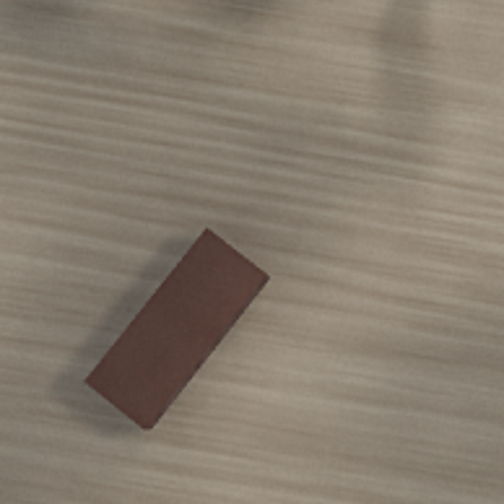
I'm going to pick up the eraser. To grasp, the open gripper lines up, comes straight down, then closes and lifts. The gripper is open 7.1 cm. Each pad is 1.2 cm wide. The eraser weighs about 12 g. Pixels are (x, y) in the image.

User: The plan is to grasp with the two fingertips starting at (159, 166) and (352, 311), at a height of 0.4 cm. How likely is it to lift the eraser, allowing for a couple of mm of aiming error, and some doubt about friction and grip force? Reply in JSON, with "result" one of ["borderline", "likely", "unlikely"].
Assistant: {"result": "borderline"}
